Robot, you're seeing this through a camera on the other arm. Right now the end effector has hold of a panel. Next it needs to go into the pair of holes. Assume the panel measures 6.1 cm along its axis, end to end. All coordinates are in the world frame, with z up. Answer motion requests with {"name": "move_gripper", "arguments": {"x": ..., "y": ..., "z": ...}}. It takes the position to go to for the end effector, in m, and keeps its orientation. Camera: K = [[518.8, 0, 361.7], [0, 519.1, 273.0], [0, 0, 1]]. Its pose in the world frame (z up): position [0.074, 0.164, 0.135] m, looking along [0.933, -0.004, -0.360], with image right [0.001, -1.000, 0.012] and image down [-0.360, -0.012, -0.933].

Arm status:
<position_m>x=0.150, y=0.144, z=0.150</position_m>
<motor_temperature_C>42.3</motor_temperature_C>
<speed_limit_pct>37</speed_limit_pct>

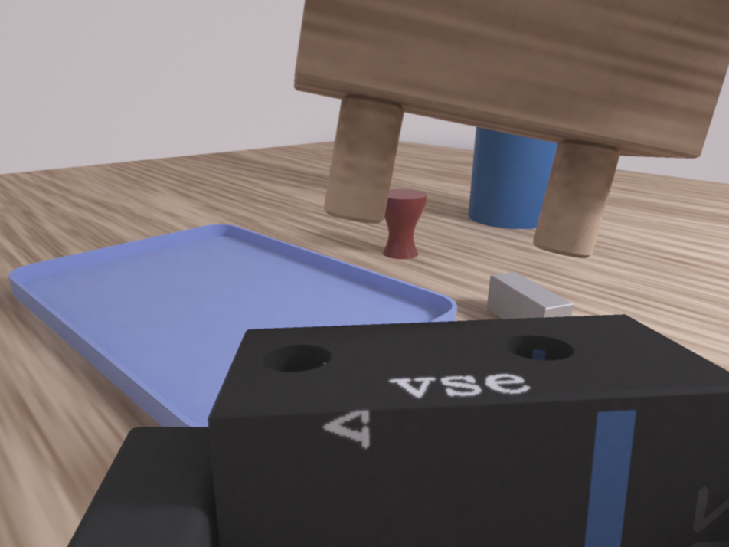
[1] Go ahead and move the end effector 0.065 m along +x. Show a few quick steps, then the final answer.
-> Now at x=0.150, y=0.144, z=0.150
Move by x=0.065, y=0.000, z=0.000
x: 0.150 + 0.065 = 0.215
y: 0.144 + 0.000 = 0.144
z: 0.150 + 0.000 = 0.150
Answer: {"name": "move_gripper", "arguments": {"x": 0.215, "y": 0.144, "z": 0.150}}
